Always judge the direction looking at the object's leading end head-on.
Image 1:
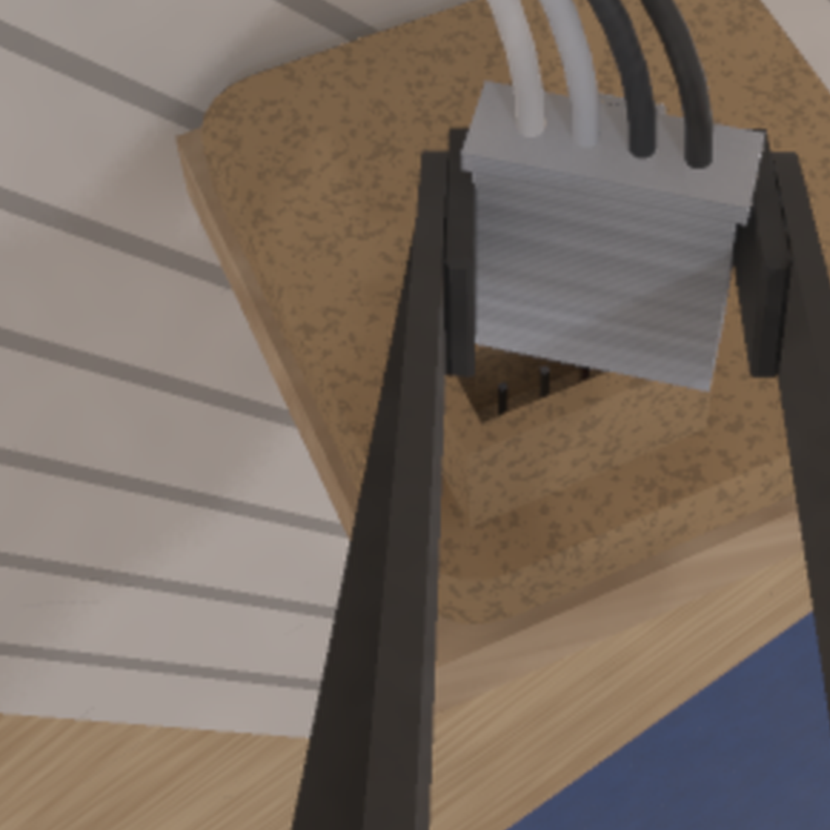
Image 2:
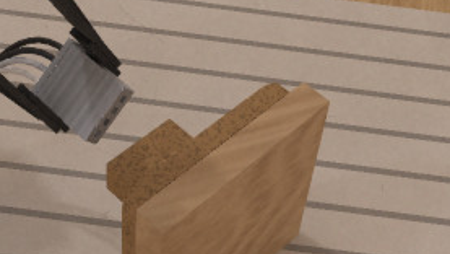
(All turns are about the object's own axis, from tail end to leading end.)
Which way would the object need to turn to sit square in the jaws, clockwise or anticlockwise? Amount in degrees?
13.7 degrees clockwise
